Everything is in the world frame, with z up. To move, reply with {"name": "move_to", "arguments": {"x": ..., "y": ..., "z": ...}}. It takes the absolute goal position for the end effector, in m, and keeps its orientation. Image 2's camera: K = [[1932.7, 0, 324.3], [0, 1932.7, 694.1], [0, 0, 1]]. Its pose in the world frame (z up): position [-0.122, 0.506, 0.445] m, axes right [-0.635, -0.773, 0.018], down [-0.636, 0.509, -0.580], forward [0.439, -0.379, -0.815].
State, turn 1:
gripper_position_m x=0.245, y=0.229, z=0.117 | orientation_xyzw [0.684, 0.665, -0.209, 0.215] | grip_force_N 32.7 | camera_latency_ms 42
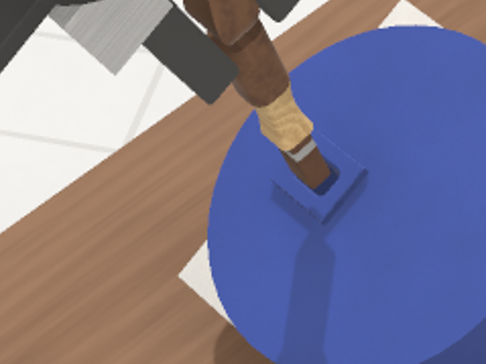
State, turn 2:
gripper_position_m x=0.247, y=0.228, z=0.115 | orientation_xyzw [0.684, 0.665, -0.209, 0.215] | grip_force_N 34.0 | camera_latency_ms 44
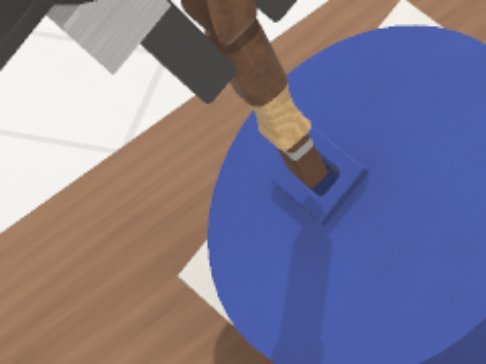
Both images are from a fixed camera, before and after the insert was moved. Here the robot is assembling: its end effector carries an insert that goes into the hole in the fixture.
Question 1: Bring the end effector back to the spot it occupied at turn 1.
{"name": "move_to", "arguments": {"x": 0.245, "y": 0.229, "z": 0.117}}
